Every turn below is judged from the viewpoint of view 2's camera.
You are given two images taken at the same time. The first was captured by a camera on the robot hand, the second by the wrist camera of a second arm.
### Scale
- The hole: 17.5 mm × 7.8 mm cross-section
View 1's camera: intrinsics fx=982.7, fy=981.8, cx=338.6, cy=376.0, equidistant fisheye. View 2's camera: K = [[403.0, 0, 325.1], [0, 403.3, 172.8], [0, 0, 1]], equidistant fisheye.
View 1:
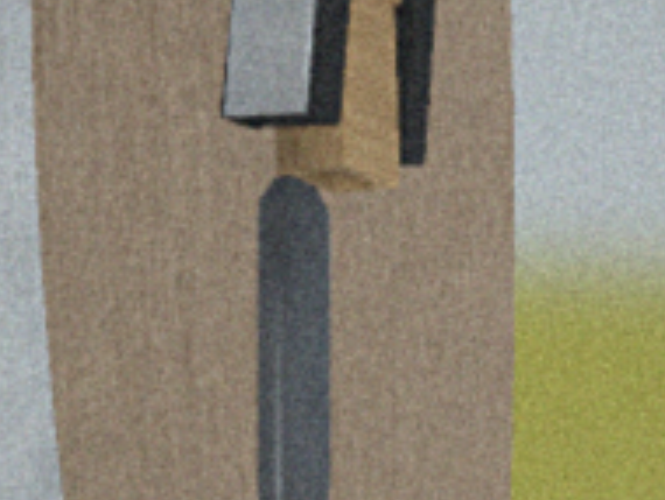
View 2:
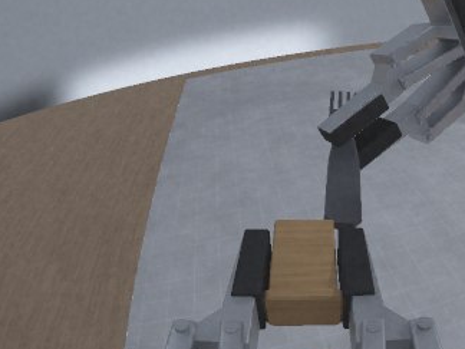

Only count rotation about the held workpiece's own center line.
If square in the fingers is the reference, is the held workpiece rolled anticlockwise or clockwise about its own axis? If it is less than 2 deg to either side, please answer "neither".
clockwise
